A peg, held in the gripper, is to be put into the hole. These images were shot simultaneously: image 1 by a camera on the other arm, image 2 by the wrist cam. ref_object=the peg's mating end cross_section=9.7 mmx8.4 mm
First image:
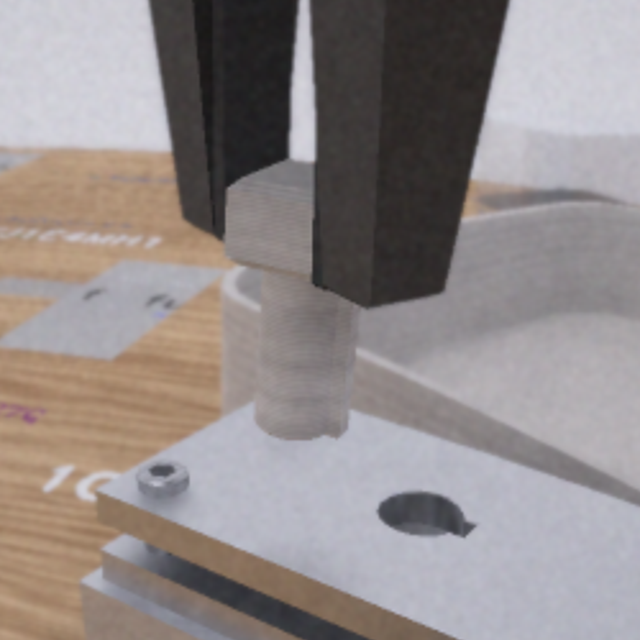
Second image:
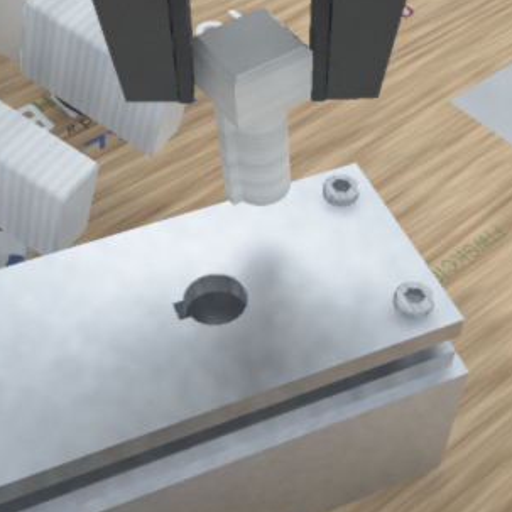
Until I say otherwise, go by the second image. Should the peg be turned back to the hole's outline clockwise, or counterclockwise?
clockwise

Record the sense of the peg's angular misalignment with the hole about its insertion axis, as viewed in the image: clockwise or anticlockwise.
anticlockwise

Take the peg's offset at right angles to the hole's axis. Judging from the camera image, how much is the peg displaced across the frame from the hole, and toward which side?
7.5 mm toward the right

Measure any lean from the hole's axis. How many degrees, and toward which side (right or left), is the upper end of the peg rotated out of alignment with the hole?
3° to the left

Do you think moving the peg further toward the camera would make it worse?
No

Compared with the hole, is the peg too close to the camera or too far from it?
Too far

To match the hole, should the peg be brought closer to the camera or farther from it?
Closer
